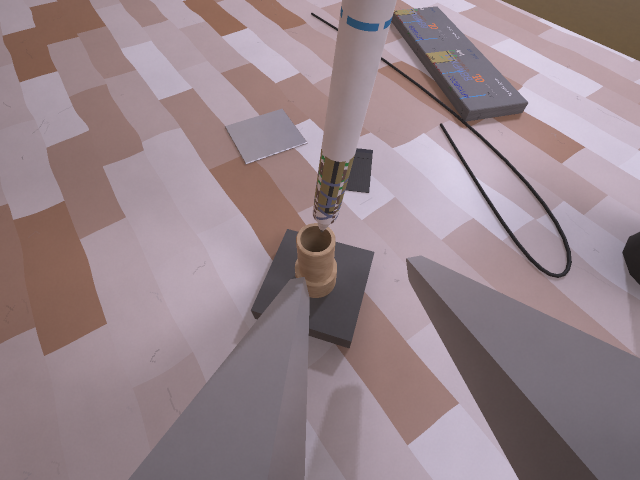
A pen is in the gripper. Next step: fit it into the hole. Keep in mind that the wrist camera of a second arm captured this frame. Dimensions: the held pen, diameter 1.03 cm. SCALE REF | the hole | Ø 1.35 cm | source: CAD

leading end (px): (321, 231)
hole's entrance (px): (315, 238)
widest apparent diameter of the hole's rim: 31 px
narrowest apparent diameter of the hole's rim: 26 px
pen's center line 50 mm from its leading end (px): (338, 148)
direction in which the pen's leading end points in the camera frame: [-0.10, 0.47, 0.88]
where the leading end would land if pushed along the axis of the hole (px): (321, 231)

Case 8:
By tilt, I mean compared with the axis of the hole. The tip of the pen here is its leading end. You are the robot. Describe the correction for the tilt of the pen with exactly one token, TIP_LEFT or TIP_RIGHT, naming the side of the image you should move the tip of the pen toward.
TIP_RIGHT

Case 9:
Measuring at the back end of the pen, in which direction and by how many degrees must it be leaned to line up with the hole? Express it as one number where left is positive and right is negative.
+5°

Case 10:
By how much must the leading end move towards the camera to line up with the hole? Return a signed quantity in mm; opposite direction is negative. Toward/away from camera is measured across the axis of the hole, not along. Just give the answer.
+3.7

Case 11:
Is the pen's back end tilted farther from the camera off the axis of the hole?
no

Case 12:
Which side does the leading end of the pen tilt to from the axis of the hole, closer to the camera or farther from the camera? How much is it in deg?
farther, 4 degrees
